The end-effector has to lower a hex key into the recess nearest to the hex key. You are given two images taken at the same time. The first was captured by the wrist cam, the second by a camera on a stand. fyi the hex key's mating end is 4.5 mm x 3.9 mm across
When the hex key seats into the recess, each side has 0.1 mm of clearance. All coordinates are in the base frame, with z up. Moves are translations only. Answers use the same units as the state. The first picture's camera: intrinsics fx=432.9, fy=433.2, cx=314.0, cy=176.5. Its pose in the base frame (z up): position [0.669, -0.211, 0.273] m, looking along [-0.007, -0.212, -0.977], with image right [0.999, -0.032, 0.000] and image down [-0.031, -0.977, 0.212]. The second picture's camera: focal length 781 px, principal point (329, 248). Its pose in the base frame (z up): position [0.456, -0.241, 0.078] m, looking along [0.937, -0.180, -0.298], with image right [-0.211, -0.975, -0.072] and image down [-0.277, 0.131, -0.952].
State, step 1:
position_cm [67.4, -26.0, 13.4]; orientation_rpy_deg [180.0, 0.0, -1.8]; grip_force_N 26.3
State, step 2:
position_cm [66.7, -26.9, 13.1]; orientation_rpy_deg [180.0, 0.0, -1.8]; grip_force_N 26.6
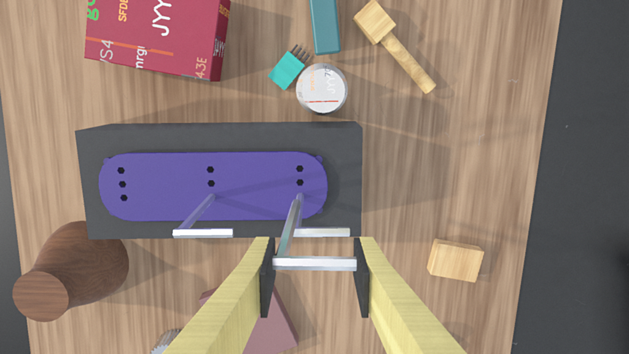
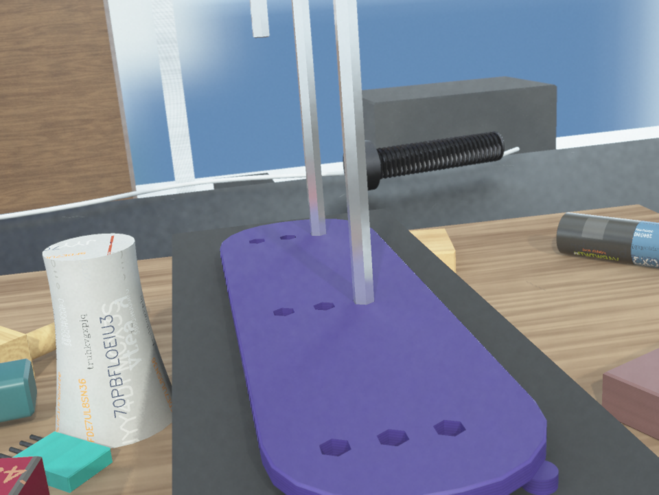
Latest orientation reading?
[180.0, 0.0, -1.8]
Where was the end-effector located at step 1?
[67.4, -26.0, 13.4]
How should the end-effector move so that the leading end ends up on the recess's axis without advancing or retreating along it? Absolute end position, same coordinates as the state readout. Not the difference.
[66.7, -27.1, 13.1]
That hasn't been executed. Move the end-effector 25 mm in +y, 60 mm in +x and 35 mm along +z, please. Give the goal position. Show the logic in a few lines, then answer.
Now at [66.7, -26.9, 13.1]
Move by [6.0, 2.5, 3.5]
x: 66.7 + 6.0 = 72.7
y: -26.9 + 2.5 = -24.4
z: 13.1 + 3.5 = 16.6
Final answer: [72.7, -24.4, 16.6]
